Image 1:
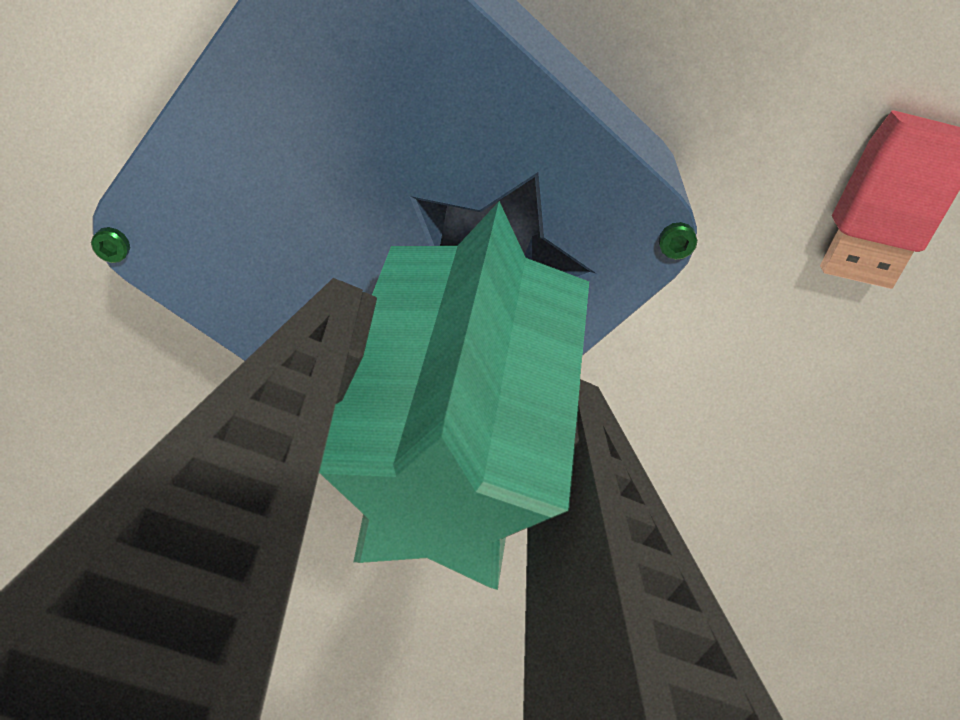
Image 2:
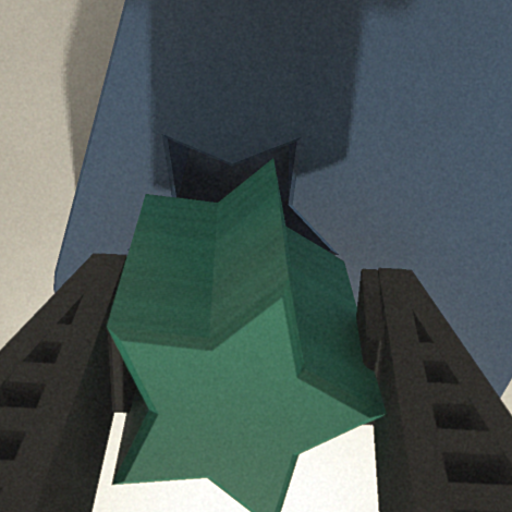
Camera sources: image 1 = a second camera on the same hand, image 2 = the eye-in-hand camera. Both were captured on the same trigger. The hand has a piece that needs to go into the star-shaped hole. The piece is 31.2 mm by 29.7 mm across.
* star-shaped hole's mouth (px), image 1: (492, 262)
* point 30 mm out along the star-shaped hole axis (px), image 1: (484, 364)
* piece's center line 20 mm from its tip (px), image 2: (234, 309)
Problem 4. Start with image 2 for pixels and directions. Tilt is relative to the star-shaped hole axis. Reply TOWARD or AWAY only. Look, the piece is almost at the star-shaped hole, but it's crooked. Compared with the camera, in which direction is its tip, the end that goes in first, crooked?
AWAY
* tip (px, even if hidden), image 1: (486, 285)
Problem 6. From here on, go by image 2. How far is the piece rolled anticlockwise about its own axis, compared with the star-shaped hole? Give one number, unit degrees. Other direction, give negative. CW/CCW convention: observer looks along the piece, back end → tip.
16
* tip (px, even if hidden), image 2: (235, 255)
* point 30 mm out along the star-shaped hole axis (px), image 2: (220, 323)
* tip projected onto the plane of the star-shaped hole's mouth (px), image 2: (238, 226)
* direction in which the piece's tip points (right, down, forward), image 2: [-0.04, -0.39, 0.92]
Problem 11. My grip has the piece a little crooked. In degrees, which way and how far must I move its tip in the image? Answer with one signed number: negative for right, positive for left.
-2°
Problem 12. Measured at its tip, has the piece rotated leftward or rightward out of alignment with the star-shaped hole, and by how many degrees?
Leftward, 2°
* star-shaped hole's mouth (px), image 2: (232, 221)
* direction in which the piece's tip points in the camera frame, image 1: [0.15, -0.65, 0.75]
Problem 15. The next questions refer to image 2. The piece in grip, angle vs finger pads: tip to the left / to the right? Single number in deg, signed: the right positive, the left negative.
-3
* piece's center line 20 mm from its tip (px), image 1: (467, 368)
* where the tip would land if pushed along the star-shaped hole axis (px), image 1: (489, 256)
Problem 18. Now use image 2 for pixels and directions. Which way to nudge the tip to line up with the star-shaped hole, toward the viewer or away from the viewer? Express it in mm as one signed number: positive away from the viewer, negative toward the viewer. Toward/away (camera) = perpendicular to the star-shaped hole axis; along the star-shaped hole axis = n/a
-0.8
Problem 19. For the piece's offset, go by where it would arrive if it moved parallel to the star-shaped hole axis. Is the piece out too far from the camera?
Yes
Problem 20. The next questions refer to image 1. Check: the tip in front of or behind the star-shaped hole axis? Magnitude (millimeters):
1.1 mm in front
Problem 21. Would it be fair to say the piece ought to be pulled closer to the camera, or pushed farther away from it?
pushed
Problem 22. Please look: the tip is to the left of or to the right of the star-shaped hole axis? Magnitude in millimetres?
0.6 mm left
